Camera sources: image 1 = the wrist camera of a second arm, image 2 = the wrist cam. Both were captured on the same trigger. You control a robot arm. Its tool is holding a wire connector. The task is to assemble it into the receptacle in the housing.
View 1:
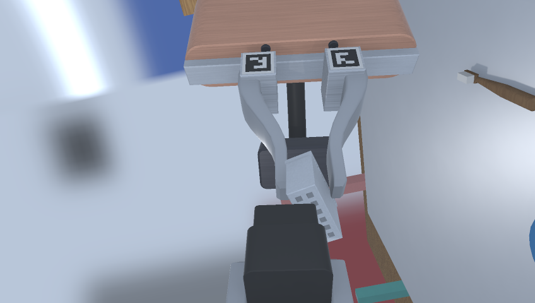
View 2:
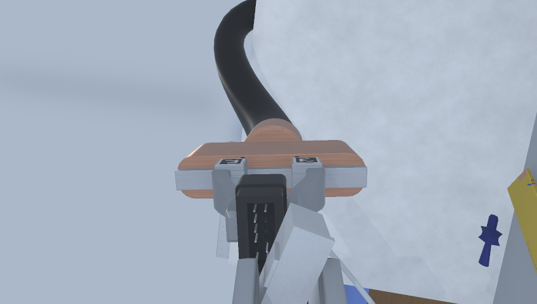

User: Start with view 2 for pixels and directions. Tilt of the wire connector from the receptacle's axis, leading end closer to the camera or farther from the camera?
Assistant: farther
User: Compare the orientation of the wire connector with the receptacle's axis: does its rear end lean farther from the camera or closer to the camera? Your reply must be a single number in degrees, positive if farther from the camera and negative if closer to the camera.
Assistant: -1.5
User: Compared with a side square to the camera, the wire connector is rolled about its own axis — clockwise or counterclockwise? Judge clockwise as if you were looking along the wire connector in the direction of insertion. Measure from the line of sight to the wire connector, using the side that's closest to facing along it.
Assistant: clockwise
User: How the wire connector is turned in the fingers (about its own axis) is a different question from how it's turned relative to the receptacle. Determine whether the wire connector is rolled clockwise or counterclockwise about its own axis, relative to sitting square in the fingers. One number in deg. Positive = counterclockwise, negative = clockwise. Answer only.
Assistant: -22.8
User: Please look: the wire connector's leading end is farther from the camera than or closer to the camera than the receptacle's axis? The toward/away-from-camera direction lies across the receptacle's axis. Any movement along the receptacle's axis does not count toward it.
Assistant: closer
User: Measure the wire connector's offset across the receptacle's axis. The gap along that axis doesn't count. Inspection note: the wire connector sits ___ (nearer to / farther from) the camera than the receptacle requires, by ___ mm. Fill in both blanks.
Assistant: Nearer to, 6.9 mm
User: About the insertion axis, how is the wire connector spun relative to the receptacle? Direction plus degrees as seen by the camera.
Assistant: CW 22.8°
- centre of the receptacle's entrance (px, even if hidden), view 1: [286, 245]
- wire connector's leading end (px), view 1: [315, 217]
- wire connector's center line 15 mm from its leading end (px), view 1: [312, 192]
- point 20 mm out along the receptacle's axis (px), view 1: [284, 202]
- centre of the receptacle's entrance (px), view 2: [260, 238]
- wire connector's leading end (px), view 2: [289, 246]
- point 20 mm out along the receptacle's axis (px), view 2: [256, 266]
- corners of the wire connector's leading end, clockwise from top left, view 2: [290, 202], [322, 214], [289, 288], [258, 277]
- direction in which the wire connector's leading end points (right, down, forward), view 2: [0.02, -0.19, 0.98]
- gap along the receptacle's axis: 18.0 mm
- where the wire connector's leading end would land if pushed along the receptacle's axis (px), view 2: [289, 223]
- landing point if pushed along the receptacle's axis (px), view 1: [321, 256]
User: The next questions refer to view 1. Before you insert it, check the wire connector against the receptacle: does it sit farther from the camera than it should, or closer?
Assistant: Farther
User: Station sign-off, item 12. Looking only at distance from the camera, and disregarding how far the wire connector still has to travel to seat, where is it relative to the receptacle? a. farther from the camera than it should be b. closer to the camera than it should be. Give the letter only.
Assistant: a
